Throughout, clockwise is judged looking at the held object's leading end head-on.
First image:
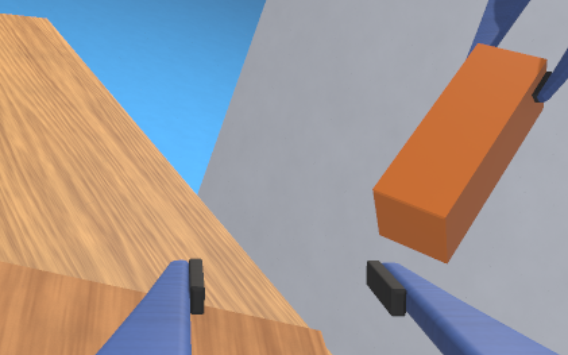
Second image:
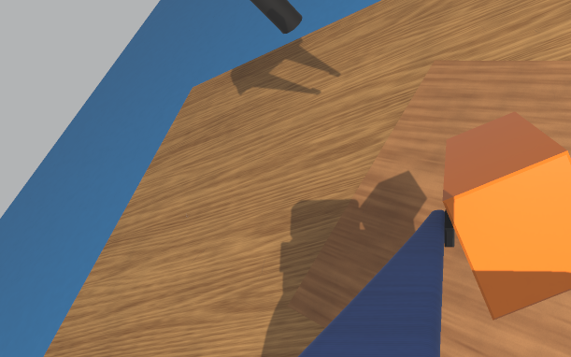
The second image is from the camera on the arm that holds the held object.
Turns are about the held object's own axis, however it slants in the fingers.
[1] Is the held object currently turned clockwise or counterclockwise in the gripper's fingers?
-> Clockwise
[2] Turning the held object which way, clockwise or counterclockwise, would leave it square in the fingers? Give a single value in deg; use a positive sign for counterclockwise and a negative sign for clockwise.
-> 23
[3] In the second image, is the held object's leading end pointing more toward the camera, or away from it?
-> Away
